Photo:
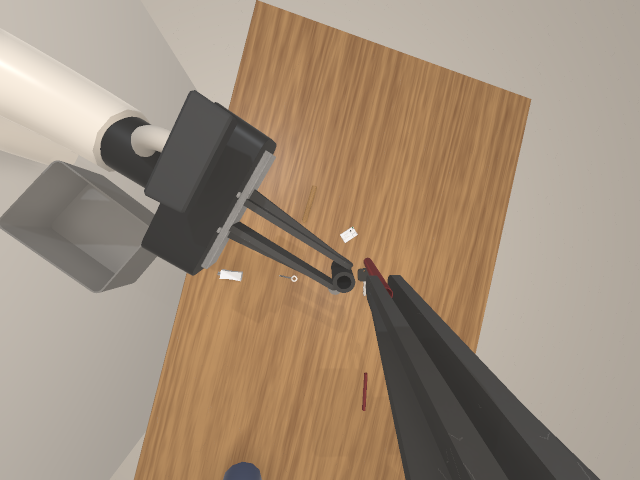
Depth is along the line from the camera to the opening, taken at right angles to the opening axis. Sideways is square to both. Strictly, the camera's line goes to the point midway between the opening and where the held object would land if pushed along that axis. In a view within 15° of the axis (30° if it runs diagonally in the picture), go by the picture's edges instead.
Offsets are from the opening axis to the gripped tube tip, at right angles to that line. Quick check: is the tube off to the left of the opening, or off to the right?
It's off to the right.

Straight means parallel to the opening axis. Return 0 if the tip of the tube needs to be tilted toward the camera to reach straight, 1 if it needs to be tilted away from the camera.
0

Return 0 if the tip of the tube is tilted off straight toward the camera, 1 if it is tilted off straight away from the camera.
1

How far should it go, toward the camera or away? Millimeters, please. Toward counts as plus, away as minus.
-13 mm

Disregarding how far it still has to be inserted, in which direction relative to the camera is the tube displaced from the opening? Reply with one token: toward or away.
toward
